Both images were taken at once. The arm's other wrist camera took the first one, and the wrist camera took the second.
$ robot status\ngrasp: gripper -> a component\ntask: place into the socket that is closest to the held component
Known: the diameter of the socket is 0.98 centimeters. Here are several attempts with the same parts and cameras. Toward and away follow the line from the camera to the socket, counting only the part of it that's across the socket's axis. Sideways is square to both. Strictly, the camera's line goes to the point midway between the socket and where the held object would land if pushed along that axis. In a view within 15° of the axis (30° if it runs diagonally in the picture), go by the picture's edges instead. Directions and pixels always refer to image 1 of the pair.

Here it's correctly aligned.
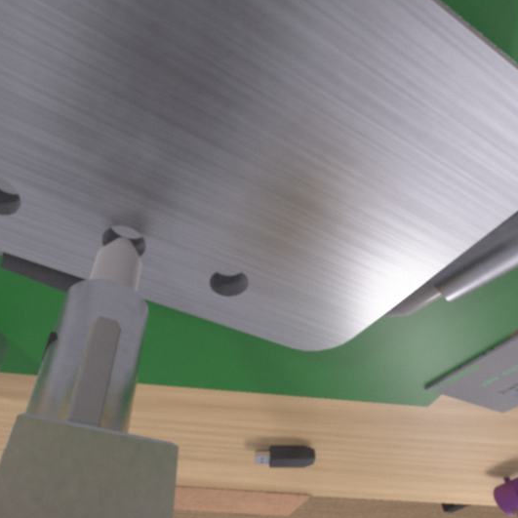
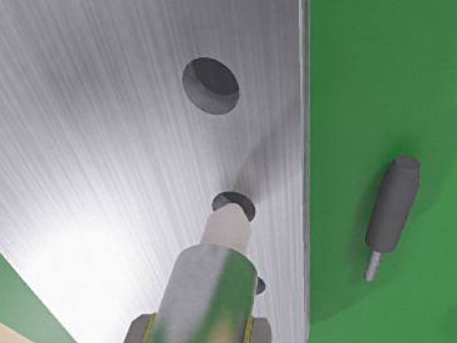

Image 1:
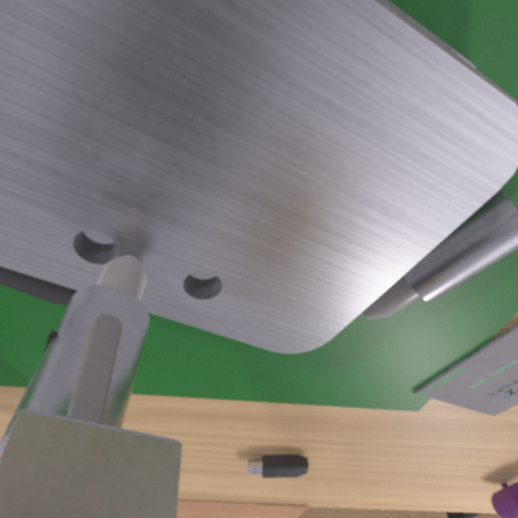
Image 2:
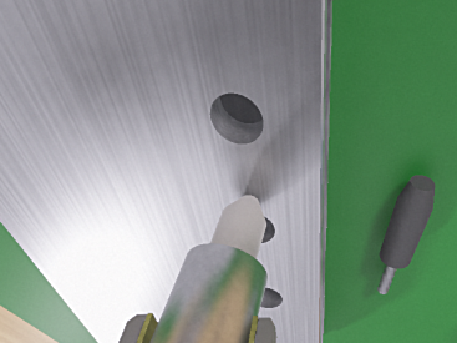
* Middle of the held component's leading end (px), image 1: [130, 262]

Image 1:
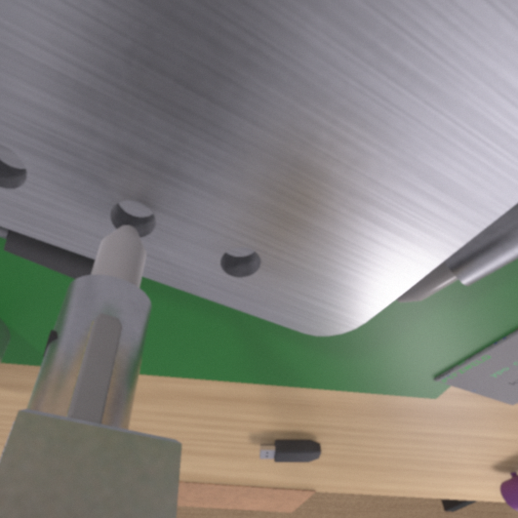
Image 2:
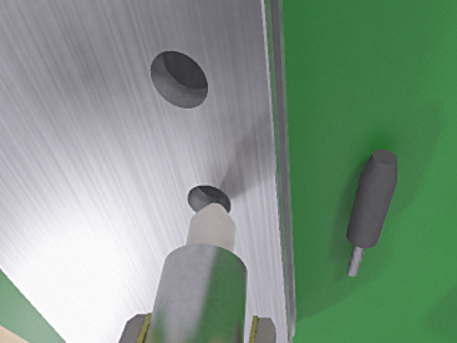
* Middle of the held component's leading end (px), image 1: [128, 232]

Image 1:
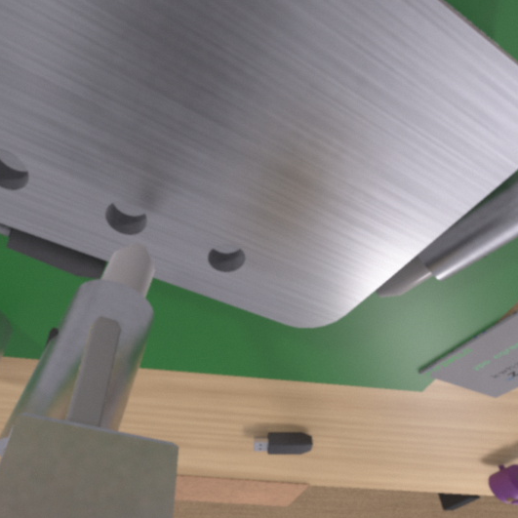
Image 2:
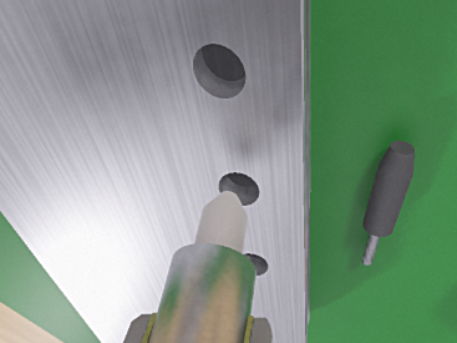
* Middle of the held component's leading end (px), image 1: [139, 249]
